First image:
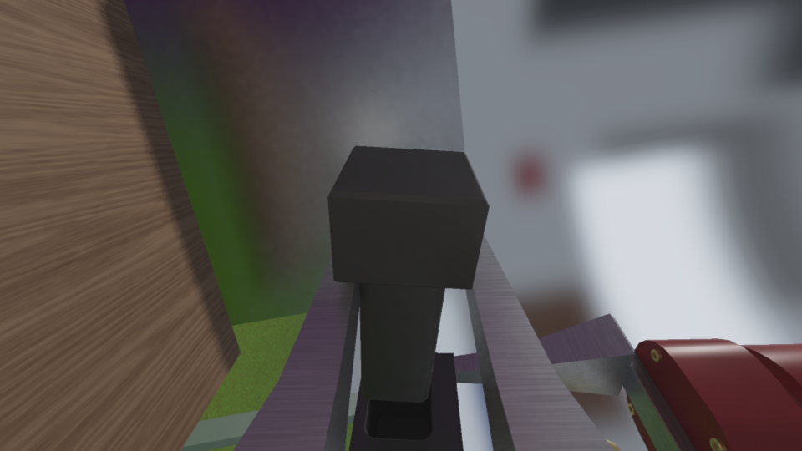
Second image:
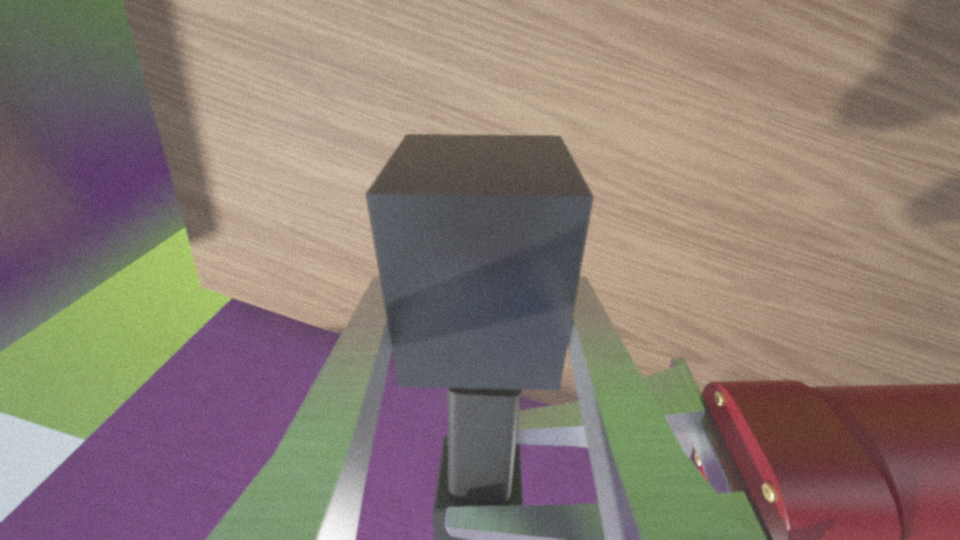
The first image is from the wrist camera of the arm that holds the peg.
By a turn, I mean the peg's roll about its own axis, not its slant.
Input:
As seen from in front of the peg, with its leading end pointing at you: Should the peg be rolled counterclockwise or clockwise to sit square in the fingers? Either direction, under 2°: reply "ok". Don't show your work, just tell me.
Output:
ok

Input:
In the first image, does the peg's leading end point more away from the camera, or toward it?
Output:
away

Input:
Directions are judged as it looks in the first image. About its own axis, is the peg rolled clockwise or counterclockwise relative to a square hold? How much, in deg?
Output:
clockwise, 1°
